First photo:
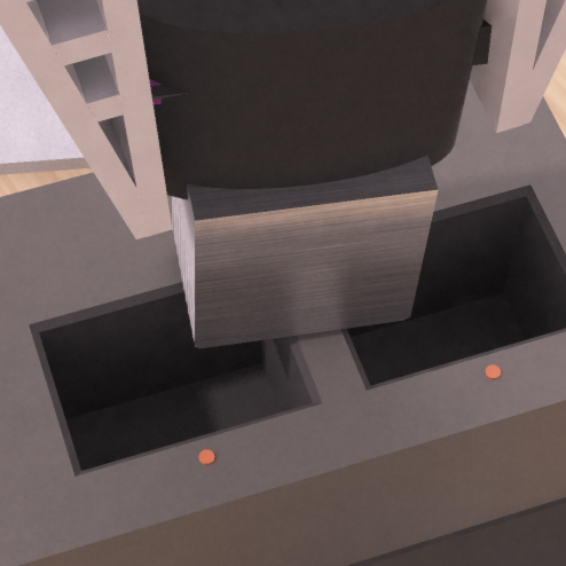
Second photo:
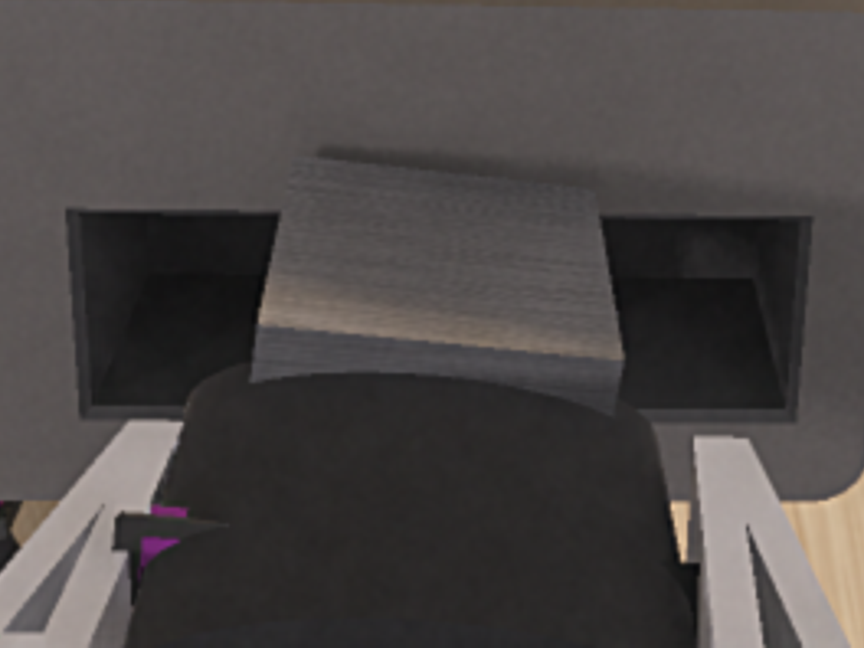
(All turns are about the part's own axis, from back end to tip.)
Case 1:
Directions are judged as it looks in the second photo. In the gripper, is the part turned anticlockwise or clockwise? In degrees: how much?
Clockwise, 8°
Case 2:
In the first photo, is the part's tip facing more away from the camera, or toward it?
Away
